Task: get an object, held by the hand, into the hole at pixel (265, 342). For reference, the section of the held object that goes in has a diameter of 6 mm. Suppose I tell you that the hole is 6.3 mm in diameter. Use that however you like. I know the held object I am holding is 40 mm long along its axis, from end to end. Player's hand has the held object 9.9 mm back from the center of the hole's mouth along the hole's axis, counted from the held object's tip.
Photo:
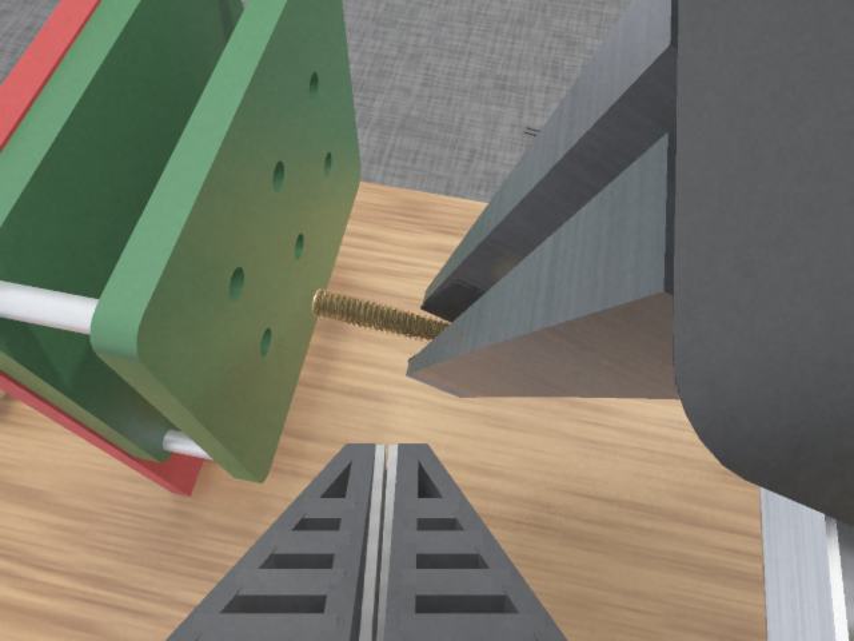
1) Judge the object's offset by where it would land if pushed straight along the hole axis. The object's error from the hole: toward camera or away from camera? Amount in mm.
Toward camera, 4.4 mm.
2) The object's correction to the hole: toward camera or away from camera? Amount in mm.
Away from camera, 4.4 mm.
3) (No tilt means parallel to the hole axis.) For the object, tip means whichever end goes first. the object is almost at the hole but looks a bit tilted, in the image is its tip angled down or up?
its tip is angled up.
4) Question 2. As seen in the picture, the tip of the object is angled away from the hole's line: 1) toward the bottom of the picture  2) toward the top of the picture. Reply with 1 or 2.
2
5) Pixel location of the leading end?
(315, 301)
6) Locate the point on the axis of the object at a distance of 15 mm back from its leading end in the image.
(386, 319)
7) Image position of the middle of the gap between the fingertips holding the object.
(439, 344)
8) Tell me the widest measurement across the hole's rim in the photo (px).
30 px
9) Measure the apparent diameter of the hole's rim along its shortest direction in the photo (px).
9 px
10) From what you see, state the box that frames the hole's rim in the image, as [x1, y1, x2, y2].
[260, 327, 271, 356]
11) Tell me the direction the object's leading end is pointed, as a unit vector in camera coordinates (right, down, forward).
[-0.97, -0.23, 0.06]
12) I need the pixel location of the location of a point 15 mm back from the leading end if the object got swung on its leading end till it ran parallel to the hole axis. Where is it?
(386, 315)
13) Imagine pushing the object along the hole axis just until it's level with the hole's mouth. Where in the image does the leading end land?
(268, 293)
